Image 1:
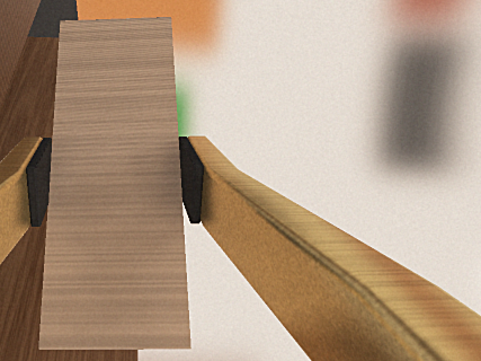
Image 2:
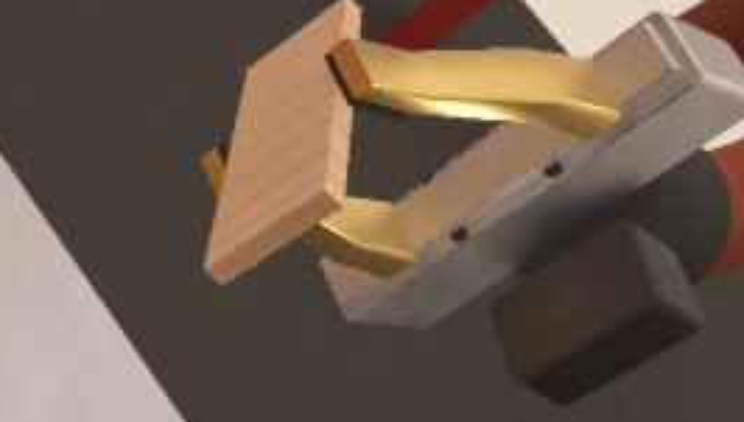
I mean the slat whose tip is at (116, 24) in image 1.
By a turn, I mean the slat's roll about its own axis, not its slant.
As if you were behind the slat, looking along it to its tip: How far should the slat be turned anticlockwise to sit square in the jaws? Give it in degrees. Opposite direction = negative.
-4.4
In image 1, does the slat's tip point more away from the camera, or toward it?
away
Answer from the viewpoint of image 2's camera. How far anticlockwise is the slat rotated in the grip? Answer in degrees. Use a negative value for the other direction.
-4.4
